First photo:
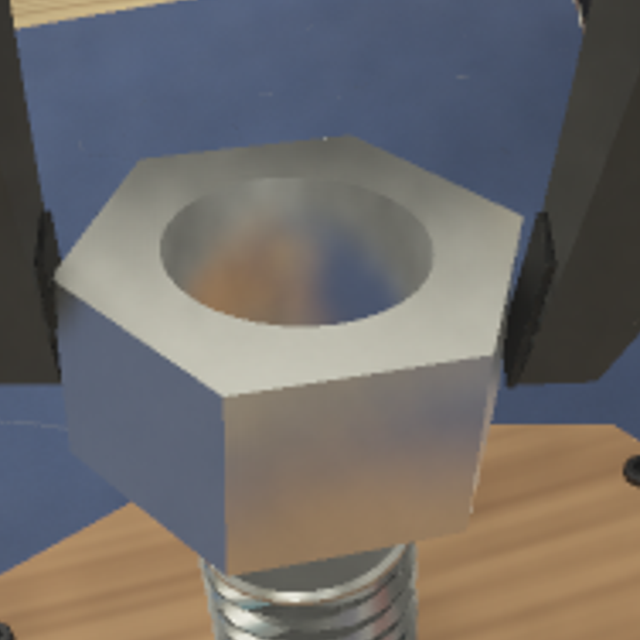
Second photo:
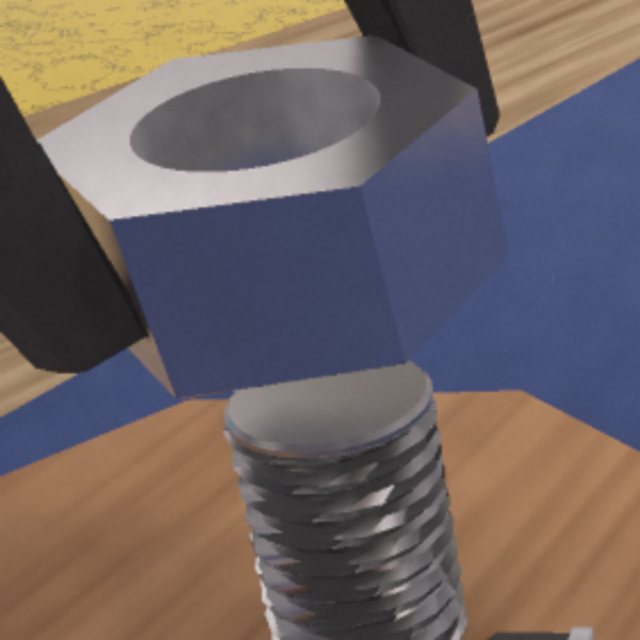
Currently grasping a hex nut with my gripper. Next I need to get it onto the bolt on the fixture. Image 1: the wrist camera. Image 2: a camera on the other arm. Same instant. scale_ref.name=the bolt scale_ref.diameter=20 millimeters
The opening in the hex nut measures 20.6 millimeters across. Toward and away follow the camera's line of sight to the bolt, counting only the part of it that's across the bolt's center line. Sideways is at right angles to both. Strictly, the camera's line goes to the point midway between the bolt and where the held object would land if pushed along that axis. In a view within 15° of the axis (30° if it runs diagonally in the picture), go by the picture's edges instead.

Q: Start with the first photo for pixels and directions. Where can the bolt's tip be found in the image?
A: (303, 516)
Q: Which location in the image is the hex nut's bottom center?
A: (292, 419)
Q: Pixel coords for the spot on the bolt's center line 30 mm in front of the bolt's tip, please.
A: (270, 226)
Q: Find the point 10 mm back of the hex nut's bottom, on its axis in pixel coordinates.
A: (295, 321)
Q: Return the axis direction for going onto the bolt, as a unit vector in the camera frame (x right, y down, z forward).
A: [0.11, 0.80, 0.59]
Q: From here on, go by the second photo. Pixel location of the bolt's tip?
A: (329, 394)
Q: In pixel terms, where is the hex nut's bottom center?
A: (307, 286)
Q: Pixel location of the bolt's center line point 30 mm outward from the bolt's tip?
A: (273, 92)
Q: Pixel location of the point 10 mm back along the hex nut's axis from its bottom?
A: (279, 189)
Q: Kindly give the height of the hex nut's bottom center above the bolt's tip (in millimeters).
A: 11.4
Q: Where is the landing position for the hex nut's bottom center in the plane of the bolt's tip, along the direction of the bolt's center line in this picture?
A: (327, 393)
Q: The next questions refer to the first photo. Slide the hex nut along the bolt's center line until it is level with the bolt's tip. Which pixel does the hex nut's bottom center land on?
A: (303, 518)
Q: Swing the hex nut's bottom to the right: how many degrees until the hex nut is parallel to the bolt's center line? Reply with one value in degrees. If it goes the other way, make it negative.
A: 6
